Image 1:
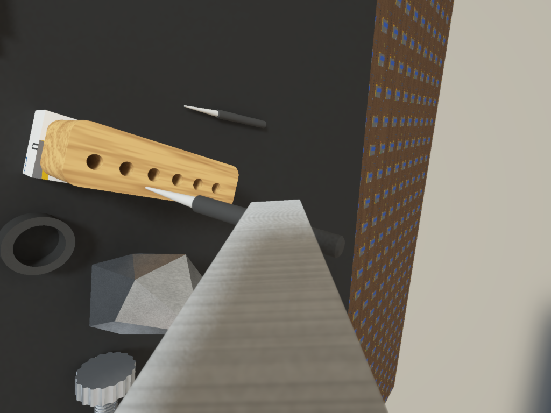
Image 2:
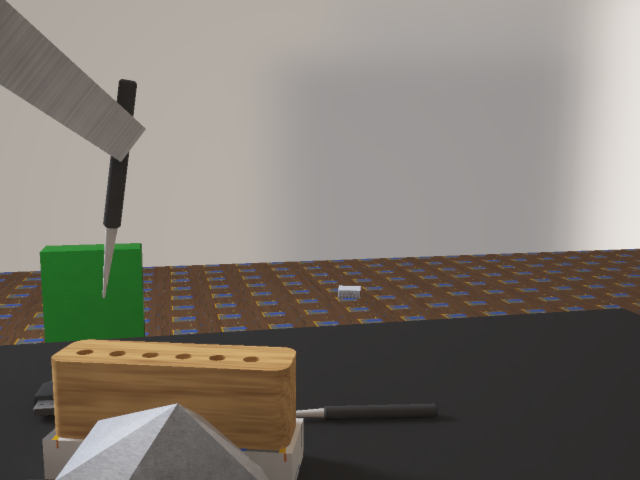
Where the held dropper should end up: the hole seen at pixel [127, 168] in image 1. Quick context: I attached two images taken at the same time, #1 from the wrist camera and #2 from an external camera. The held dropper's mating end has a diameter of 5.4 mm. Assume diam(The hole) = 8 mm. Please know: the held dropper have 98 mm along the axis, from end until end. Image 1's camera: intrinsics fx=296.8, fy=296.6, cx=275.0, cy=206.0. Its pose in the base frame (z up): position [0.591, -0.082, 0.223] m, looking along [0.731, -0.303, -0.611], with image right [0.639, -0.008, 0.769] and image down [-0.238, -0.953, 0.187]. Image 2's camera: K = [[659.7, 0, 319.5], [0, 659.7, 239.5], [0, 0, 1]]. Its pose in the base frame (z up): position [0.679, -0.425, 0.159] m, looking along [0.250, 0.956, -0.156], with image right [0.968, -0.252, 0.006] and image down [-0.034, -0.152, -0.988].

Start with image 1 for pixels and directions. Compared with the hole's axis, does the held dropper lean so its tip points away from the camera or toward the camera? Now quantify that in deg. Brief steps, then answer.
If it were straight, the held dropper would be seen about 29° from end-on
It's seen about 39° from end-on
Its rear end leans 39 - 29 = 10° away from the camera, so its tip points toward the camera
=> toward, 10 deg
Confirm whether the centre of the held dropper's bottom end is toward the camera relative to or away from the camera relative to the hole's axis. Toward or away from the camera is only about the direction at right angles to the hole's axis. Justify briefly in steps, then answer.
Image 1: tip at [146, 187], hole at [127, 168]
Image 2: tip at [103, 297], hole at [117, 353]
Let g be the gap along the axis, d the offset away from image 1's camera, and s the offset downward in image 1
s ≈ 6.7 mm
In image 1 it looks 9.9 mm out along the axis: 0.42 g + 0.91 d - 0.04 s = 9.9
In image 2 it looks 25.7 mm out along the axis: 0.95 g - 0.14 d - 0.27 s = 25.7
Solving: g = 28.7 mm, d = -2.1 mm
=> toward
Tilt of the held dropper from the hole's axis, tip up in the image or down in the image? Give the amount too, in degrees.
up, 1 deg
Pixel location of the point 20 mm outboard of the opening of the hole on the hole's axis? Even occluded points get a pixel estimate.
[145, 173]
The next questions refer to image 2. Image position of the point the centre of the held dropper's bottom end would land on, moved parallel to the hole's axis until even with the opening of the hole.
[106, 357]
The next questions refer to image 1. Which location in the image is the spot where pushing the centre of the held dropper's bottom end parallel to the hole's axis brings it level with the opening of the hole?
[119, 179]
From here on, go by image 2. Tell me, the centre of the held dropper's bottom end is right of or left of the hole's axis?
left
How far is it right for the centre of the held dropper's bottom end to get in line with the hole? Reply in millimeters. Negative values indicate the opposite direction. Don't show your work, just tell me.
5.1
